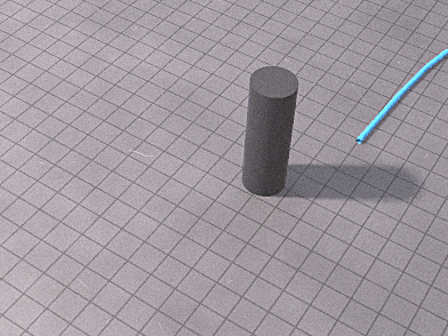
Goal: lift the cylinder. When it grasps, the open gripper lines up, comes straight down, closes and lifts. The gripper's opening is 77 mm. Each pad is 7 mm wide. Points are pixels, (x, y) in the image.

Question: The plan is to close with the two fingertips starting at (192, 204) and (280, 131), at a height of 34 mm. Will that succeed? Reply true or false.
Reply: false
